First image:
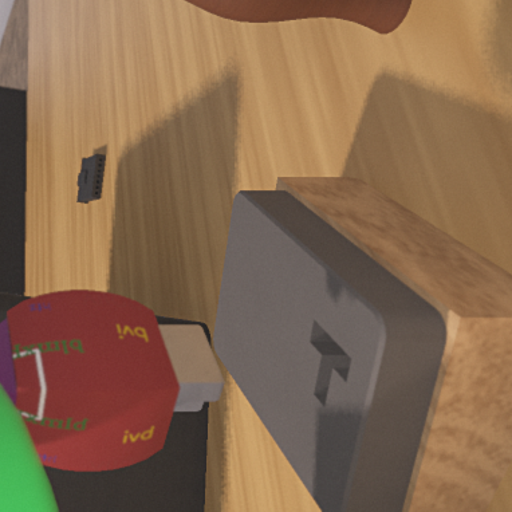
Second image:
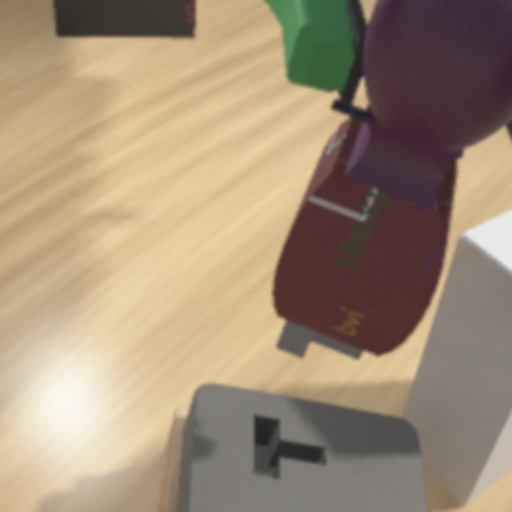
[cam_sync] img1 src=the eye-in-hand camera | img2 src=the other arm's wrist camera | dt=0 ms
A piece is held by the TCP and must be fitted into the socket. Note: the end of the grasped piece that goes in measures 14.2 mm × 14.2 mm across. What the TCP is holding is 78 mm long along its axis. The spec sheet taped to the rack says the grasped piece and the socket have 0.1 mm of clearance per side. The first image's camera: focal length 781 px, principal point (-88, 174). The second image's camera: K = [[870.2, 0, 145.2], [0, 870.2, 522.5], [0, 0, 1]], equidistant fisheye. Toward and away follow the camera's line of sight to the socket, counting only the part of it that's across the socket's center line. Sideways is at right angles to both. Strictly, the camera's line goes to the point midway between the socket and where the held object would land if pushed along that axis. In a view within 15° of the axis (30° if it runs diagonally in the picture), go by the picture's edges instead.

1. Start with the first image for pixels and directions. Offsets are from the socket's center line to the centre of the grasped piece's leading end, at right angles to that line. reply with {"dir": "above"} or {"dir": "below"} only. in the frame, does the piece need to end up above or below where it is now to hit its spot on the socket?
{"dir": "above"}
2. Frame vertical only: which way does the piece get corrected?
Toward the top
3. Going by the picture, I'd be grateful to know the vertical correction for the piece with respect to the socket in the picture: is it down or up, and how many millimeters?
Up, 1.6 mm
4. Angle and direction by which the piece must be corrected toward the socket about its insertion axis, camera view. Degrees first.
15° counterclockwise
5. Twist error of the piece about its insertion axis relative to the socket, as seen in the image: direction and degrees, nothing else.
clockwise 15°
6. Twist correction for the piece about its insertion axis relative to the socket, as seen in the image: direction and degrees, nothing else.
counterclockwise 15°
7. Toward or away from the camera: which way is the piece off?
Toward the camera
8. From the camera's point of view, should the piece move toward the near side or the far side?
Toward the far side.
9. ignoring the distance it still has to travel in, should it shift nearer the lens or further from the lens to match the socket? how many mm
further from the lens, 5.0 mm
